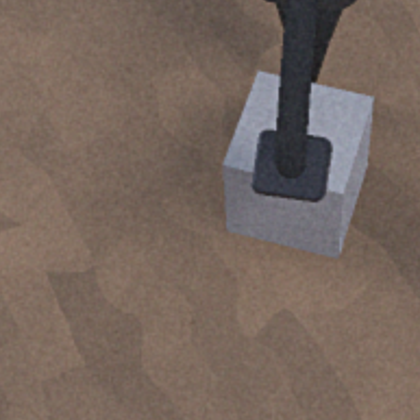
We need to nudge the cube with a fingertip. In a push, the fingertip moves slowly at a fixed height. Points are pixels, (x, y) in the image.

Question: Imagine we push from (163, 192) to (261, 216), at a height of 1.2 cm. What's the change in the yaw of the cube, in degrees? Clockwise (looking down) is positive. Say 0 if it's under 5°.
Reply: -27
